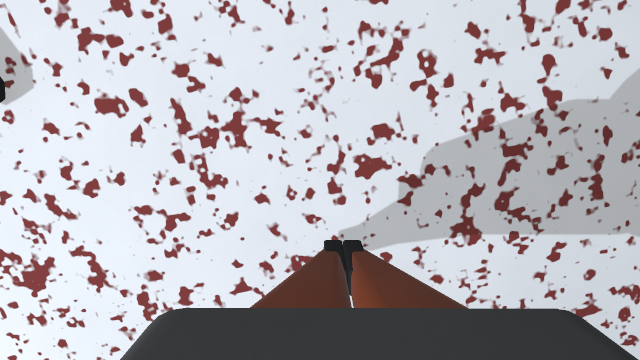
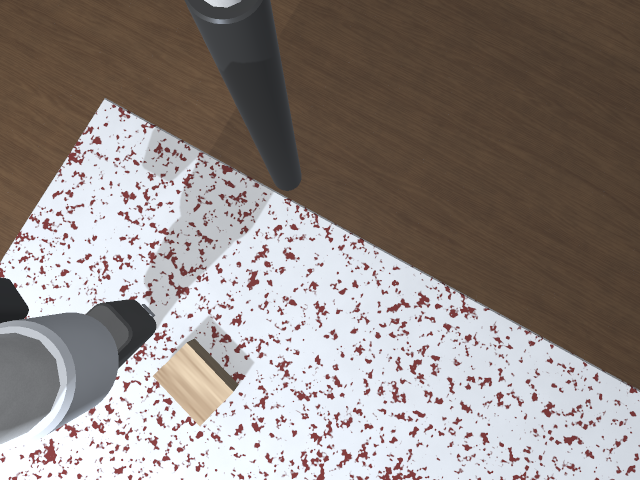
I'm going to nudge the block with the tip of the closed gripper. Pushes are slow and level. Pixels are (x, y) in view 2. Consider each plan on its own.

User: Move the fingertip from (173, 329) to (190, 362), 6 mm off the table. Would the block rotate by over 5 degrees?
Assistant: No

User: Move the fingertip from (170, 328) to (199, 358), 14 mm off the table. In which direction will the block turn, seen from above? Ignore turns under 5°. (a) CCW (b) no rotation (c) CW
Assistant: c

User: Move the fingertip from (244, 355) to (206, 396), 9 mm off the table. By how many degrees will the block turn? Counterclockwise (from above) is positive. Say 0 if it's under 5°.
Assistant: -47

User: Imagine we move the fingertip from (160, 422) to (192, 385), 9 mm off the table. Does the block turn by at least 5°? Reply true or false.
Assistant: false

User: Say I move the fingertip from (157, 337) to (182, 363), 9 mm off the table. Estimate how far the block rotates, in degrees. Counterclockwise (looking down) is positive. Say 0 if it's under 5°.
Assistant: 0

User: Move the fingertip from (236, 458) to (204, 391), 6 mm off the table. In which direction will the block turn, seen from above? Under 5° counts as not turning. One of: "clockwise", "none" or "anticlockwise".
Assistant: none

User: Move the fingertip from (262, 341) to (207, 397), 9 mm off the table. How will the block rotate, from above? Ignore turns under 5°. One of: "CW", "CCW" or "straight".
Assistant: CW

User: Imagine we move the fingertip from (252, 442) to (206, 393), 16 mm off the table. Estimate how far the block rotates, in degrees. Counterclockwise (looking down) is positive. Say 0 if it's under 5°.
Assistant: 0

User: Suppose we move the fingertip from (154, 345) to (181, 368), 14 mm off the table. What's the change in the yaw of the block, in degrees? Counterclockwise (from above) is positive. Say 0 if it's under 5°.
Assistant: 0

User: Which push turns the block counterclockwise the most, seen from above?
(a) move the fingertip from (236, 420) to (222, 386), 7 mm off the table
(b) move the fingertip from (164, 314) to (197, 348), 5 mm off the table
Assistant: (a)
